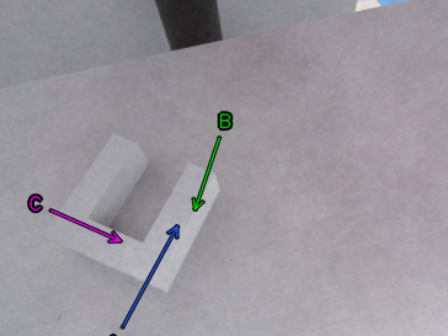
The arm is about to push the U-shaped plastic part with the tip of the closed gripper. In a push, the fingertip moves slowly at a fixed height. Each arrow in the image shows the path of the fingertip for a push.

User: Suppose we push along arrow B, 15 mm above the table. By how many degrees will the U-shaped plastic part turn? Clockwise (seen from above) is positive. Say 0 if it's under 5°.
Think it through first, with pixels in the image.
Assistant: The push goes from (219, 137) to (195, 209).
In the image, it goes mostly down.
The center of mass is at (134, 218).
The push's line passes right of the center of mass.
Pushing down, right of the center of mass, turns it clockwise.
Answer: 19
